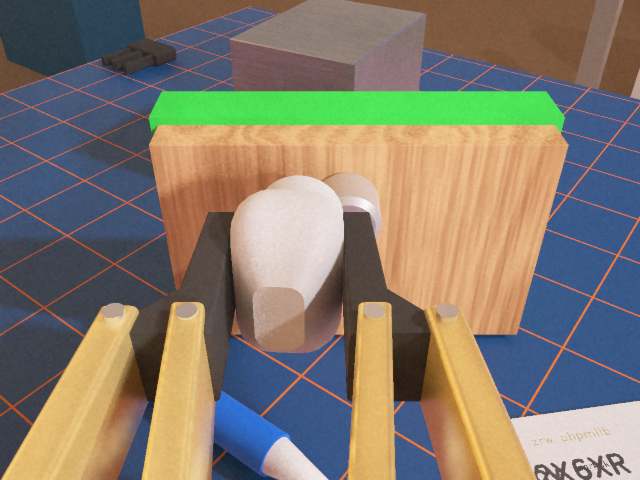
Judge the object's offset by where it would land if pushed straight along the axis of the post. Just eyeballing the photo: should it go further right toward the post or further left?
It should go further right.

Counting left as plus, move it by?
-14.8 mm

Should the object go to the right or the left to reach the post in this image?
The right

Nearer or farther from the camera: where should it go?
farther

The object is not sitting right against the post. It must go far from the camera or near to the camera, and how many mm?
Far from the camera, by 6.8 mm.

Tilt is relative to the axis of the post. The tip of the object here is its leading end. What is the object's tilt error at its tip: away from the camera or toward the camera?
The tip is off by 7° away from the camera.

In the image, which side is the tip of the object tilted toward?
Right

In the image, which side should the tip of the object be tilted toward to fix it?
Left

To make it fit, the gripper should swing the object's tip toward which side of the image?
Left
